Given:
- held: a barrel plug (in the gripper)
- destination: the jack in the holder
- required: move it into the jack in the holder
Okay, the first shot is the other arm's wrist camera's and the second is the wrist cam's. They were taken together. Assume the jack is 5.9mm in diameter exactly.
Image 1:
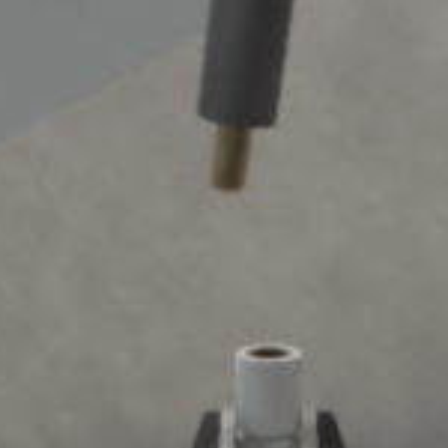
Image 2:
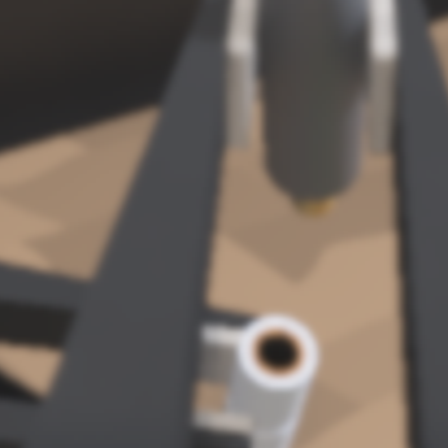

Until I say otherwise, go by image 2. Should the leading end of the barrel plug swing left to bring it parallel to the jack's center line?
yes

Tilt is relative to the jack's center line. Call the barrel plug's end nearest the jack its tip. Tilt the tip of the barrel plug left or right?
Left

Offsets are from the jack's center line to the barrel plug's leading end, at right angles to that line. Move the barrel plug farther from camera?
No

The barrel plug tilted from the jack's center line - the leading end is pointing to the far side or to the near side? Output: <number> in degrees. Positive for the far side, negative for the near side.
9.4
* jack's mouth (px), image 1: (268, 353)
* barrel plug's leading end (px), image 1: (226, 189)
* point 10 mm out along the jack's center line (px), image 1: (268, 290)
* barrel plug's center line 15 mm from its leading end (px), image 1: (239, 91)
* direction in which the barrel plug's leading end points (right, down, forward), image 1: [-0.14, 0.91, 0.39]
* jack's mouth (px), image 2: (278, 352)
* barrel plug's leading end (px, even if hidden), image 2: (313, 200)
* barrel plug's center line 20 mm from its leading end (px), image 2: (312, 119)
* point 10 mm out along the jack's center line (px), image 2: (289, 312)
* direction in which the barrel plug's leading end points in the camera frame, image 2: [0.00, 0.63, 0.78]
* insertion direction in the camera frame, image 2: [-0.16, 0.71, 0.68]
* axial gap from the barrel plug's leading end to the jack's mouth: 25.8 mm
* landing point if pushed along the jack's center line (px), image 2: (281, 309)
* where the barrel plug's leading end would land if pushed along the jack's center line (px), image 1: (228, 353)

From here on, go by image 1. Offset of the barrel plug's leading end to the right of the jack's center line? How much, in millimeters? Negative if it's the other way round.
-6.4

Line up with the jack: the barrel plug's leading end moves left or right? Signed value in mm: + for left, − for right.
-6.4
